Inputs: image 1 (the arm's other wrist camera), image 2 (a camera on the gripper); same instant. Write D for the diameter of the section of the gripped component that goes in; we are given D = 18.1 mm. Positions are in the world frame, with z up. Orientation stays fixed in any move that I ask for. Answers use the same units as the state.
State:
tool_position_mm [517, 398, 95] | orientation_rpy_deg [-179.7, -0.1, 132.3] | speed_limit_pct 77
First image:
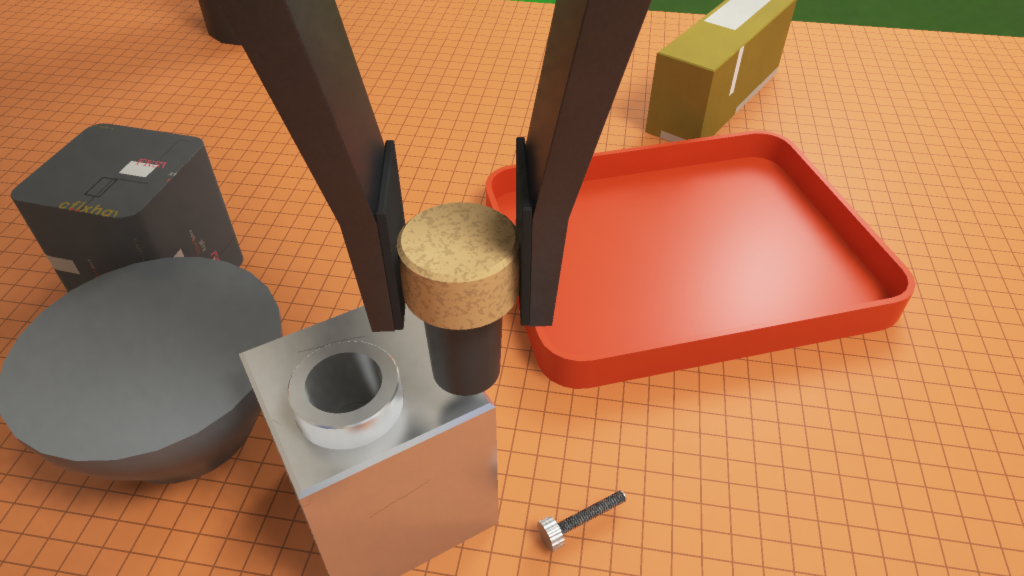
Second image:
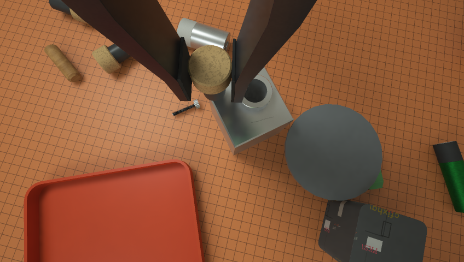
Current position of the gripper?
[517, 398, 95]
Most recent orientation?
[-179.7, -0.1, 132.3]
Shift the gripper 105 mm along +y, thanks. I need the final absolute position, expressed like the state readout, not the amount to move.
[517, 503, 95]
